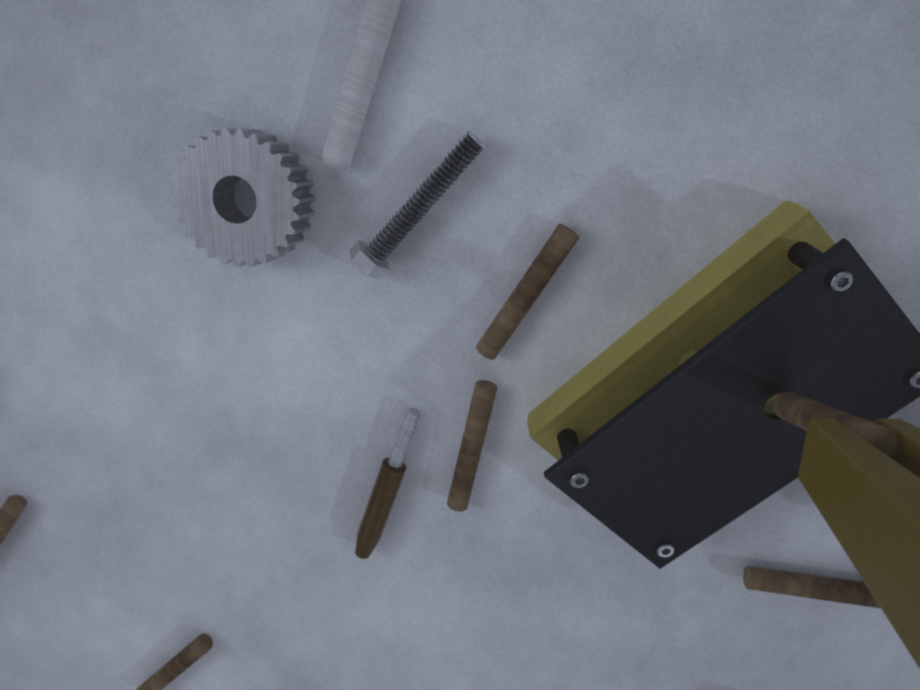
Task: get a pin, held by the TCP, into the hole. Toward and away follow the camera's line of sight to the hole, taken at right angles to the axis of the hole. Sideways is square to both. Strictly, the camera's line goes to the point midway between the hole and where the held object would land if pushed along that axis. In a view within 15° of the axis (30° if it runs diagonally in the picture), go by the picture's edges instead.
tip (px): (787, 405)
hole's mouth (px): (780, 406)

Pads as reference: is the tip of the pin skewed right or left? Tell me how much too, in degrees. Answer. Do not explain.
right, 8 degrees
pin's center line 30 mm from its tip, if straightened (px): (872, 504)
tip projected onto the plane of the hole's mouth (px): (782, 399)

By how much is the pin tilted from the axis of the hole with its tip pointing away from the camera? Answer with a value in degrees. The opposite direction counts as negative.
25
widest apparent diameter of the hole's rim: 34 px
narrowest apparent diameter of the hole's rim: 25 px

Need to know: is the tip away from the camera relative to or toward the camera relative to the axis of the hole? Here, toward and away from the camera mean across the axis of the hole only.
toward
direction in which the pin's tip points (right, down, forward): [0.14, -0.06, 0.99]
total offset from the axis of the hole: 2 mm
